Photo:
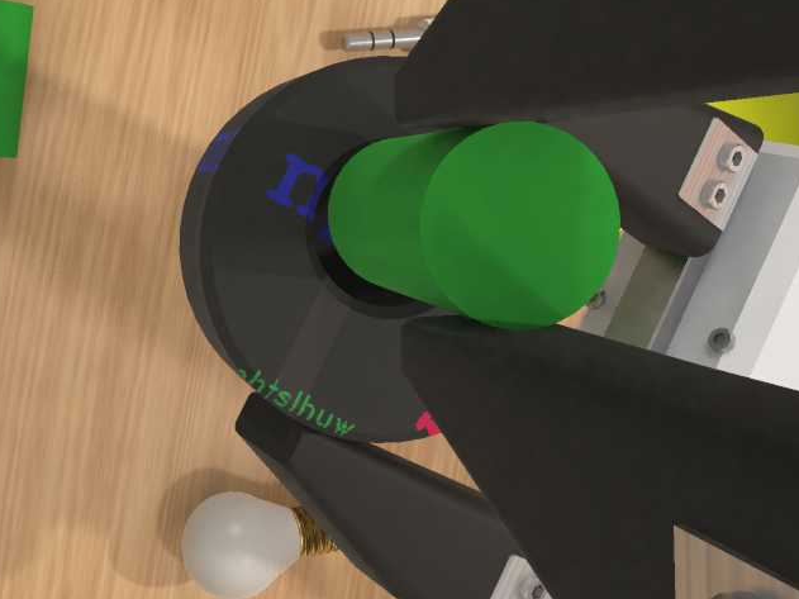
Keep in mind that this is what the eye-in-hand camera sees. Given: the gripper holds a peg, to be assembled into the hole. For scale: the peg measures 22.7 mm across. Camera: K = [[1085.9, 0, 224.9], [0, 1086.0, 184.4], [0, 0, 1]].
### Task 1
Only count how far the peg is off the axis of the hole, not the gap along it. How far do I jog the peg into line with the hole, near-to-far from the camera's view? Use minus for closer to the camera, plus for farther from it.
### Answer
+0.7 mm
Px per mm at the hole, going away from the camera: 6.2
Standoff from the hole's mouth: 5.2 mm
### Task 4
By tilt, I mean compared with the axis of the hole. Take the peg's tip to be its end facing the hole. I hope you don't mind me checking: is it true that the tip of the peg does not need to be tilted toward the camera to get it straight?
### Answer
No
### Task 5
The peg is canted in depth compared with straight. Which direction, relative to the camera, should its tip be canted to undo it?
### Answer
Toward the camera
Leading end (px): (402, 213)
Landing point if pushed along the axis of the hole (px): (390, 212)
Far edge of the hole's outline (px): (467, 236)
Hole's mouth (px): (393, 228)
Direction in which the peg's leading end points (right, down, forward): [-0.13, 0.00, 0.99]
